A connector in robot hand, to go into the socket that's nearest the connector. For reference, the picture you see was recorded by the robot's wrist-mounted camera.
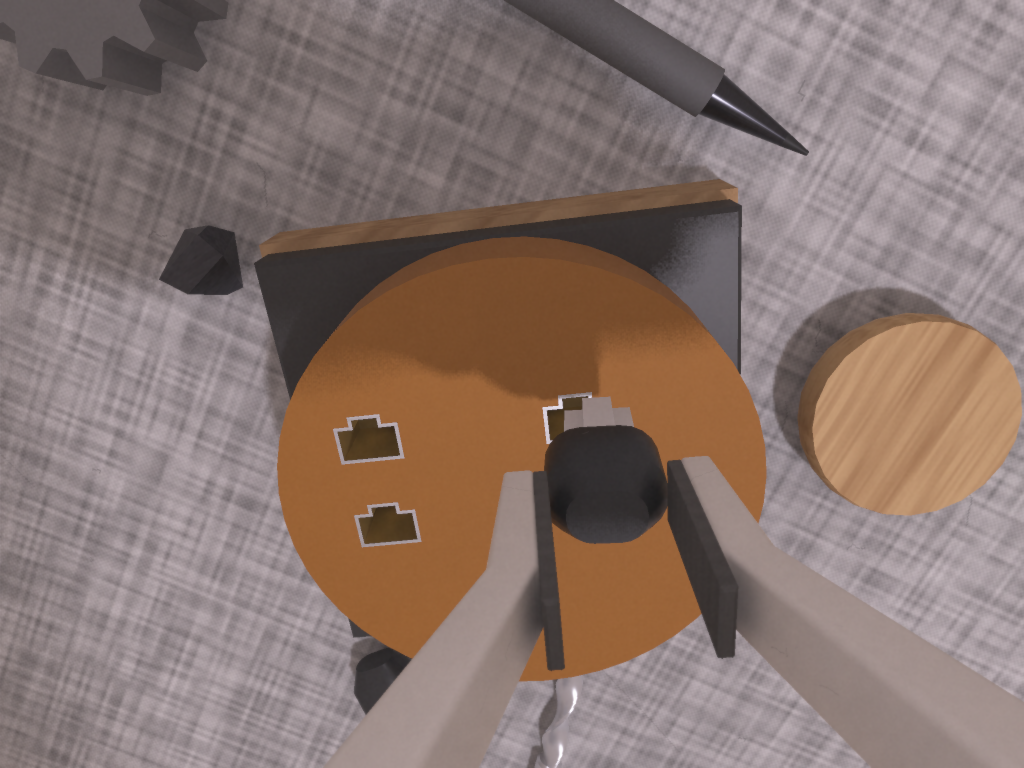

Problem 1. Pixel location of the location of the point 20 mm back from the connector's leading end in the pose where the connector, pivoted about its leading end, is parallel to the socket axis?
(610, 482)
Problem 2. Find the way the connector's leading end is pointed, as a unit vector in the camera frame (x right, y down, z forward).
[0.08, -0.34, 0.94]
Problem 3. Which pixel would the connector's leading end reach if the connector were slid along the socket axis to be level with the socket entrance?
(590, 394)
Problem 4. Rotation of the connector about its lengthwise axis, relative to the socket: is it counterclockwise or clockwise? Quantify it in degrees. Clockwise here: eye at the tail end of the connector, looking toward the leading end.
2° clockwise
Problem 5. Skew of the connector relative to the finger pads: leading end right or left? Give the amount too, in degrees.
4° right
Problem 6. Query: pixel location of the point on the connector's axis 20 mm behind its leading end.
(602, 476)
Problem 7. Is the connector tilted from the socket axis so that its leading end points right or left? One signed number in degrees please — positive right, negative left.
3
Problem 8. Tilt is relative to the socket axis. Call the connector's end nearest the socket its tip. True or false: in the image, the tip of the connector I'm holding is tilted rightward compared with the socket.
True
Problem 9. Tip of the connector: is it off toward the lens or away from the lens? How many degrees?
Away from the lens, 4°
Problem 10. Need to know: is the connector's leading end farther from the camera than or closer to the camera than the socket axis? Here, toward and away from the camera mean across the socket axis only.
Closer
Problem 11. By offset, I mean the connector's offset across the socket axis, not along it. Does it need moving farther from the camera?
Yes.
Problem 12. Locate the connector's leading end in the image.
(597, 425)
